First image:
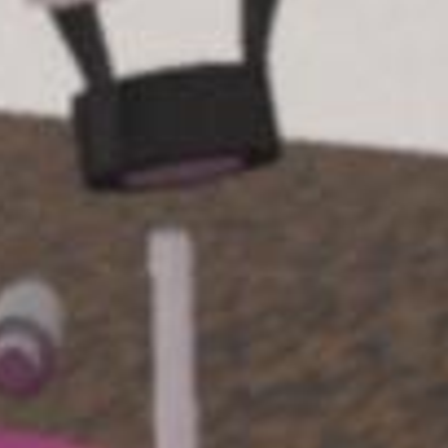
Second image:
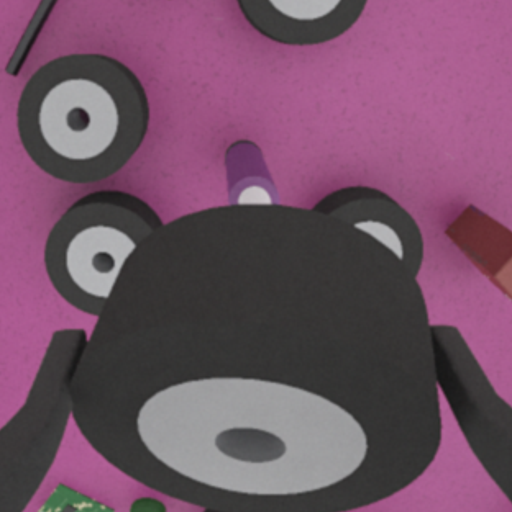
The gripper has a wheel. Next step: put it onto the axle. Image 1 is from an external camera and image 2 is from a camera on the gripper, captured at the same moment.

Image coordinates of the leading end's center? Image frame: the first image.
[183, 172]

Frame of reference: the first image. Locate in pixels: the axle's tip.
[170, 233]

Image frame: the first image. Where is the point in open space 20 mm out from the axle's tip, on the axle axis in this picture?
[168, 151]

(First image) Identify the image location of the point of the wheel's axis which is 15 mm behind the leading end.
[173, 111]

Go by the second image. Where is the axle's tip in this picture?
[277, 301]

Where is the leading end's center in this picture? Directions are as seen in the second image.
[267, 329]

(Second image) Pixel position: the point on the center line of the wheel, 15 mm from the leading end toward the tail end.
[256, 406]

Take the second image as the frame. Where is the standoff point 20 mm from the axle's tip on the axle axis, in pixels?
[290, 357]

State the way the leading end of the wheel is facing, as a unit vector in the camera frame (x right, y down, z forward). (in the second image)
[0.17, -0.57, 0.80]

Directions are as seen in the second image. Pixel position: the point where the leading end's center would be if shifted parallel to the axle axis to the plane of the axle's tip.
[260, 291]

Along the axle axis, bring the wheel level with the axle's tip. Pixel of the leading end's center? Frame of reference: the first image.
[185, 231]

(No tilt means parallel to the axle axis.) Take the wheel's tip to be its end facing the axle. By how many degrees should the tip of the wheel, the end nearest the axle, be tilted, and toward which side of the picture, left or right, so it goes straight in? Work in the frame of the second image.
14° to the left

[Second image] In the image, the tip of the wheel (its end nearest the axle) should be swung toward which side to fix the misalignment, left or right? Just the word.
left

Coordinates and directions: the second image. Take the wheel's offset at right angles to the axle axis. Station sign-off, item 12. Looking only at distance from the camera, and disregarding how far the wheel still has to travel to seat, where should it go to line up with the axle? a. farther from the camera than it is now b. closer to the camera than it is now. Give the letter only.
a

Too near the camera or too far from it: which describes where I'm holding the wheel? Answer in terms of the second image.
Too near the camera.

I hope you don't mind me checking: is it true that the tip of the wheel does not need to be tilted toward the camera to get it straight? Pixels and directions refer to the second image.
Yes

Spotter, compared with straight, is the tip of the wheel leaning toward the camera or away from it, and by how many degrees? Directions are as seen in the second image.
Toward the camera, 18°

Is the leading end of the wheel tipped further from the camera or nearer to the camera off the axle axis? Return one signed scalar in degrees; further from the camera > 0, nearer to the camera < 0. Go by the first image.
-21

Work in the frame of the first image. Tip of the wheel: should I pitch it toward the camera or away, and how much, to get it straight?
Away, 21°
